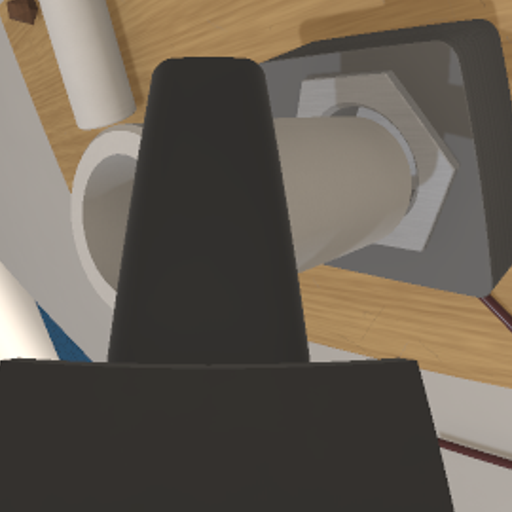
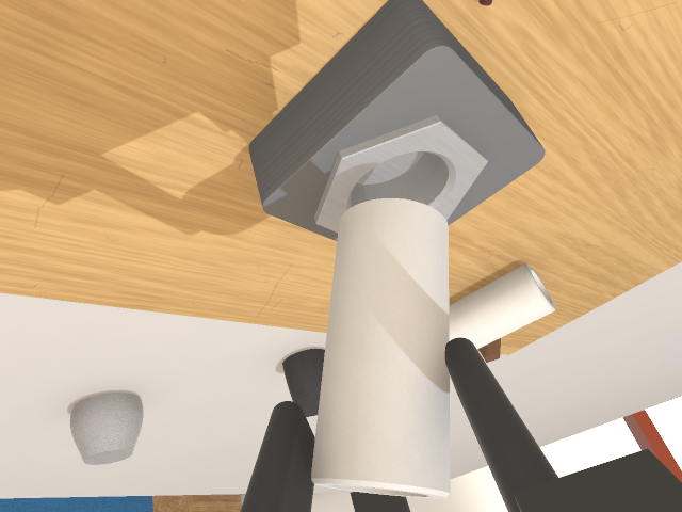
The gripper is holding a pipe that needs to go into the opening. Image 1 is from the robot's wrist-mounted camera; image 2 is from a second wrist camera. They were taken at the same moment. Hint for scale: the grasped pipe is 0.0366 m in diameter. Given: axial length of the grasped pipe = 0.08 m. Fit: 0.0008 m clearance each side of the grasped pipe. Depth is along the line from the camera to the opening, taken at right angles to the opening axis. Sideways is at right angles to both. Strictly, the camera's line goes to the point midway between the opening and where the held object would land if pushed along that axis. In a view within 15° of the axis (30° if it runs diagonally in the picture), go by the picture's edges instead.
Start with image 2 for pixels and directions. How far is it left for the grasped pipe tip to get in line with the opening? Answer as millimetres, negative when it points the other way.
-8
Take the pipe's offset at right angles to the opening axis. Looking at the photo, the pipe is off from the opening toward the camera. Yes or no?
Yes
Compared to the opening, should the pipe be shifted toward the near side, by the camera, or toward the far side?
Toward the far side, 9 mm.
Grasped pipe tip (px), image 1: (352, 181)
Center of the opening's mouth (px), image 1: (362, 165)
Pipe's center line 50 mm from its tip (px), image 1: (236, 205)
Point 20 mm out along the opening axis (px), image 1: (322, 192)
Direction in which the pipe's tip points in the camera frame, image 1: [0.69, -0.09, 0.72]
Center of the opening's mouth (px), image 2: (401, 193)
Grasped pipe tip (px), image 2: (393, 228)
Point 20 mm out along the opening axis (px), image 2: (420, 236)
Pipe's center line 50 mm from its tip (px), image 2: (385, 376)
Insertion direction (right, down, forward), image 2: [-0.26, -0.81, 0.52]
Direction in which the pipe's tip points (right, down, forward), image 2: [0.10, -0.88, 0.46]
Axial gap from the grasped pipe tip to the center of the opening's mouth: 18 mm
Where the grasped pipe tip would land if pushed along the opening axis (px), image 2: (376, 189)
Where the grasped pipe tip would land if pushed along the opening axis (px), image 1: (388, 156)
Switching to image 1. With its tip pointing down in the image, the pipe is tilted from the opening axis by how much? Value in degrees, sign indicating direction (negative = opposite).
11
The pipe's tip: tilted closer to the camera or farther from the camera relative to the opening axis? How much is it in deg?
Farther, 18°
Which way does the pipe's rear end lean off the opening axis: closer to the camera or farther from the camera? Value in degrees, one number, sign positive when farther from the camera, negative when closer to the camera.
-18
